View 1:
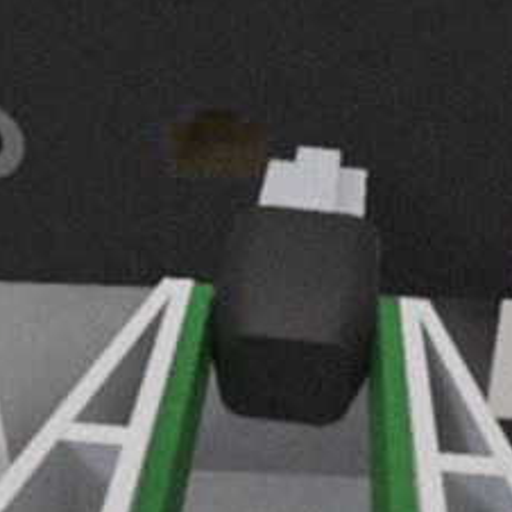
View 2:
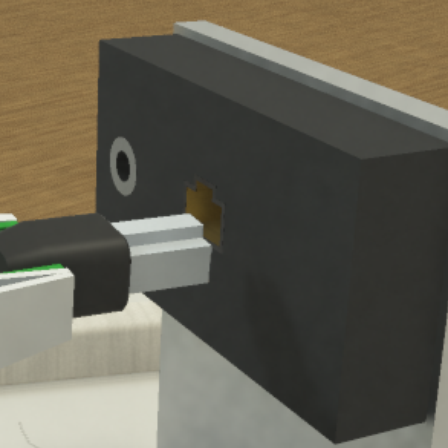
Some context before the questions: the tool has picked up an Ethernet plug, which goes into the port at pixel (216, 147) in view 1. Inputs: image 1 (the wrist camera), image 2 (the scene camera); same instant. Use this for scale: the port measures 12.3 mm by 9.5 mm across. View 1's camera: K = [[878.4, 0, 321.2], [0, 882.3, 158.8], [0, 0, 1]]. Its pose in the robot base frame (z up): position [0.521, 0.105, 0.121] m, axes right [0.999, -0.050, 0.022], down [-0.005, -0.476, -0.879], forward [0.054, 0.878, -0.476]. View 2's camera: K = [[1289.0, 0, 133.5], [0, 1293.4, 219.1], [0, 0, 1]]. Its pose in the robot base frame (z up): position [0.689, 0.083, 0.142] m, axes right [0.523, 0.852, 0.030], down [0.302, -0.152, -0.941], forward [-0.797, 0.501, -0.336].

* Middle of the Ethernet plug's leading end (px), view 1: [316, 187]
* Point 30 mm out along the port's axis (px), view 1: [178, 283]
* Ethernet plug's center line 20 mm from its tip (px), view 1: [300, 284]
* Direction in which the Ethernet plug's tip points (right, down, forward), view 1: [0.07, -0.47, 0.88]
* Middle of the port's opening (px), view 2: [203, 216]
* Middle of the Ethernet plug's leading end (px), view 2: [194, 249]
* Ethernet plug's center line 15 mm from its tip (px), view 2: [111, 260]
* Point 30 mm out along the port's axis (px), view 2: [47, 239]
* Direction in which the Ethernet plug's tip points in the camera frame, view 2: [0.91, -0.11, 0.40]
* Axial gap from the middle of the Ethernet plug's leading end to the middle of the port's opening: 9.3 mm
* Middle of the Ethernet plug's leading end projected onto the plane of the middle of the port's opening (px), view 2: [243, 242]
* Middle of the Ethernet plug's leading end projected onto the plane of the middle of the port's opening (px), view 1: [318, 152]
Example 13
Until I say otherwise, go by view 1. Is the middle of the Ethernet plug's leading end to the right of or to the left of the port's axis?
Right
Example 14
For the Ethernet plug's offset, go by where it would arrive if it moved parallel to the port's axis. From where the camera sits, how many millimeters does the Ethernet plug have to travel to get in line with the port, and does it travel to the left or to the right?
13.4 mm, to the left
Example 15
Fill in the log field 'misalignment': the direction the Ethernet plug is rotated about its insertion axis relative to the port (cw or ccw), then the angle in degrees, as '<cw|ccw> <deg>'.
cw 4
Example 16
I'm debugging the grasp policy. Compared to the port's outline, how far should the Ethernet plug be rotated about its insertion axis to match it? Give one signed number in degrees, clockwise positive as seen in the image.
-4°
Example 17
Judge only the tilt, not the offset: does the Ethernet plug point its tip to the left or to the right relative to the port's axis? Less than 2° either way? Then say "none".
Right
